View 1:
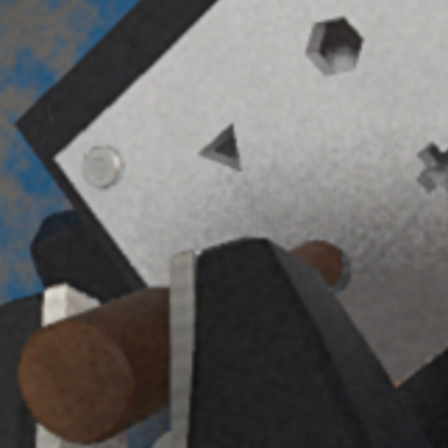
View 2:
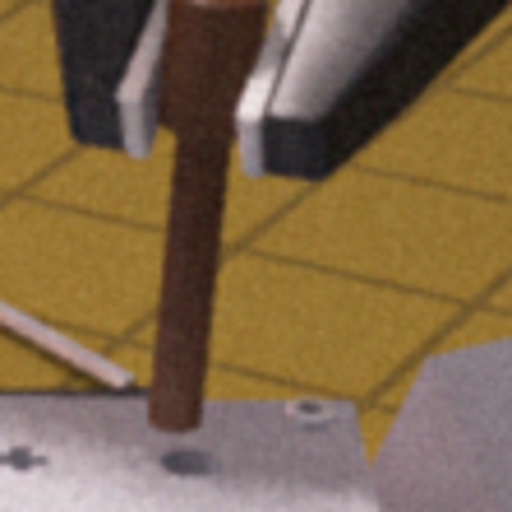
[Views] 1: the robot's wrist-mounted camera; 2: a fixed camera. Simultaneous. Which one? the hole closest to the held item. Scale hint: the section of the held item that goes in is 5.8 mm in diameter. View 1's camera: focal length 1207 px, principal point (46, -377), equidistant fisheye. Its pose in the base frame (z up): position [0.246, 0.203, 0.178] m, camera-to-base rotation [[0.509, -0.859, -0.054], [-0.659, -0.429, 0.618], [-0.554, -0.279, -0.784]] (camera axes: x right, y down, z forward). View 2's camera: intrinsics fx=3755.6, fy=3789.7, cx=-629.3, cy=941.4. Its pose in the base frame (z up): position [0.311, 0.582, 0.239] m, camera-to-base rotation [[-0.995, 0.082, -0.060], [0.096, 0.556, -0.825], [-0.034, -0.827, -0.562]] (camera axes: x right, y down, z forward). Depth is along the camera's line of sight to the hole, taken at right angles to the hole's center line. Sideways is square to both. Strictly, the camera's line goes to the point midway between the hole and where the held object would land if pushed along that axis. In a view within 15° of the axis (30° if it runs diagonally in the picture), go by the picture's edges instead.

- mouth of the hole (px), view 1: (322, 270)
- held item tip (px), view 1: (317, 265)
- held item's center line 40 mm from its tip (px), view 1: (127, 359)
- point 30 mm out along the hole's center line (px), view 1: (201, 332)
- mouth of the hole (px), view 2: (190, 462)
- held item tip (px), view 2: (174, 420)
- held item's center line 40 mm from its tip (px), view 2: (212, 62)
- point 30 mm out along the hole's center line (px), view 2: (215, 202)
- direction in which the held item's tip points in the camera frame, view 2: [0.02, 0.83, 0.56]
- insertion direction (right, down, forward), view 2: [0.03, 0.83, 0.56]
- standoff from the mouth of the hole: 5 mm
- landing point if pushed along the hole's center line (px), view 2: (170, 464)
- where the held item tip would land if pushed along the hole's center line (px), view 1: (334, 256)

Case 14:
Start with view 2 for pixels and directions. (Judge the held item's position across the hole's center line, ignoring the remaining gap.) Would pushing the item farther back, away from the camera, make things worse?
No

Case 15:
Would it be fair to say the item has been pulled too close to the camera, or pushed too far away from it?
pulled

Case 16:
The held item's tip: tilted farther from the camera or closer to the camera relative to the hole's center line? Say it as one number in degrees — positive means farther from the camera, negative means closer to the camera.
0

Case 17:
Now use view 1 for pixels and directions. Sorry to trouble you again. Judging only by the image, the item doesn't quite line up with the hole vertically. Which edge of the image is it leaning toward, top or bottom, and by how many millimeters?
Top, 1 mm

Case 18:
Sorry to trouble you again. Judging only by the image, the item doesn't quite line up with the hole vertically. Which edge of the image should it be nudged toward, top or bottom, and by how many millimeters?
Bottom, 1 mm
